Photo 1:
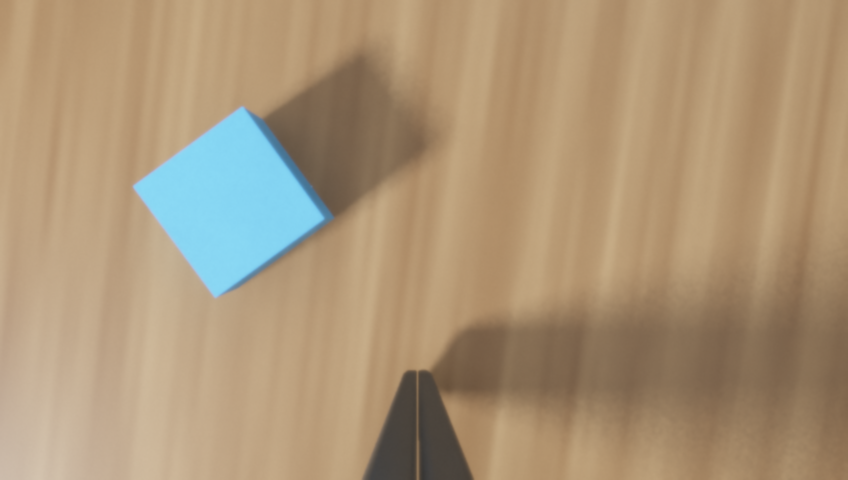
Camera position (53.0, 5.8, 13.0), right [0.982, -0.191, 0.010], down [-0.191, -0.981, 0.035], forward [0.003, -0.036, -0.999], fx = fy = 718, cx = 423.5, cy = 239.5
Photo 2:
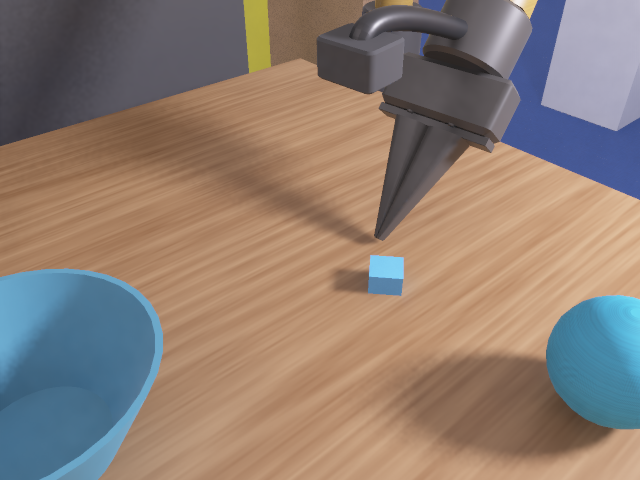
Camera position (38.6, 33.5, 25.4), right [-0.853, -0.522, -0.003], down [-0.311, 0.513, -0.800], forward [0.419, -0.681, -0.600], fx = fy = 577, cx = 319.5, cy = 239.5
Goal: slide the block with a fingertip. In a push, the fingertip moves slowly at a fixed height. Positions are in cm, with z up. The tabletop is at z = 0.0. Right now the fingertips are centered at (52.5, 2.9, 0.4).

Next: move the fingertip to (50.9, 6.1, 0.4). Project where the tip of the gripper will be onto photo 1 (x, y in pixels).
(295, 223)

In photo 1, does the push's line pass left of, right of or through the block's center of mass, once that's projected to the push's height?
Right of it

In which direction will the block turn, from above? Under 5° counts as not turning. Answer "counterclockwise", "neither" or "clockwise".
counterclockwise
